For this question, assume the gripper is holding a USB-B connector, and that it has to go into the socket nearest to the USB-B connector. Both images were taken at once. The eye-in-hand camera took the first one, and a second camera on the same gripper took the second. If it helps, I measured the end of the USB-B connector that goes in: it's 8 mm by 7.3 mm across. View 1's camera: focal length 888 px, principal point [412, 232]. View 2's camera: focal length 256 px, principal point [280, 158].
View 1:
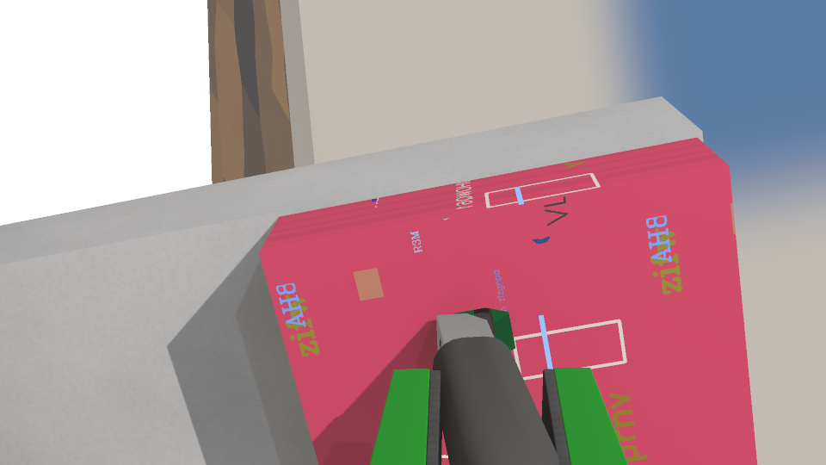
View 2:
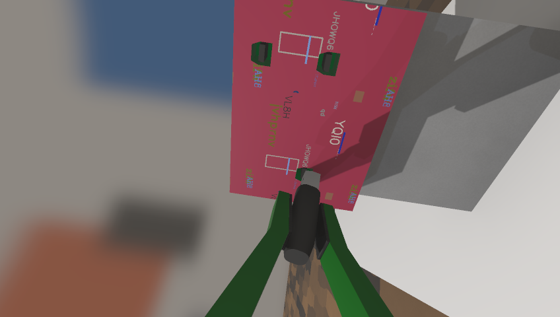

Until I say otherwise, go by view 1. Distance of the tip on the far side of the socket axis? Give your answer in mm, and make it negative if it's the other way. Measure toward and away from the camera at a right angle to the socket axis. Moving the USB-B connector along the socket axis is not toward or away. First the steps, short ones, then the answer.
View 1: tip at [462, 339], socket at [485, 334]
View 2: tip at [310, 177], socket at [303, 174]
Let g be the gap along the axis, d the offset away from view 1's camera, and s the offset to the right in view 1
s ≈ -3.5 mm
In view 1 it looks 0.3 mm out along the axis: 0.44 g + 0.9 d + 0.03 s = 0.3
In view 2 it looks 1.1 mm out along the axis: 0.58 g - 0.78 d - 0.23 s = 1.1
Solving: g = 0.7 mm, d = 0.1 mm
=> 0.1
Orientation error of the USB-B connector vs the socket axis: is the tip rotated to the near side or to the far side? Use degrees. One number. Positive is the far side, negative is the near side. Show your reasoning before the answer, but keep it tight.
If it were straight, the USB-B connector would be seen about 27° from end-on
It's seen about 23° from end-on
Its rear end leans 27 - 23 = 4° to the near side, so its tip points to the far side
=> 4
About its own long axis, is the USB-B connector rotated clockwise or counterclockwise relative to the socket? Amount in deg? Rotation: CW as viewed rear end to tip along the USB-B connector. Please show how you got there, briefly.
Across its tip, its midline runs from [437, 340] to [486, 337]
Matched to the socket, that would run from [437, 344] to [486, 333]
So it's rolled about 10° clockwise
=> Clockwise, 10 deg
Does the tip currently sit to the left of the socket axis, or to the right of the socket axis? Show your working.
Tip at [462, 339], socket at [485, 334]
Gap along the axis ≈ 0.7 mm
Pushed straight in, it lands at [461, 336]
Its miss has a component of 23.9 px left
Scale that way ≈ 6.86 px/mm
Offset = 23.9 / 6.86 = 3.5 mm
=> Left
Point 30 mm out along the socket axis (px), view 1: [496, 451]
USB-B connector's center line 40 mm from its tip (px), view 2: [298, 244]
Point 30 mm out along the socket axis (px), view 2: [303, 218]
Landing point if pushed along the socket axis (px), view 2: [310, 176]
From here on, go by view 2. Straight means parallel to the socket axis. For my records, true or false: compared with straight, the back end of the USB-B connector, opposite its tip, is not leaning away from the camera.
False
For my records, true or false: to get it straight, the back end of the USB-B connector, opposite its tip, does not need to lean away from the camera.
True
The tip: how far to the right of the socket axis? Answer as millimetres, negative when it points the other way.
3.3
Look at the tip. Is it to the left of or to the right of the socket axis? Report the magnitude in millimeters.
Right, 3.3 mm
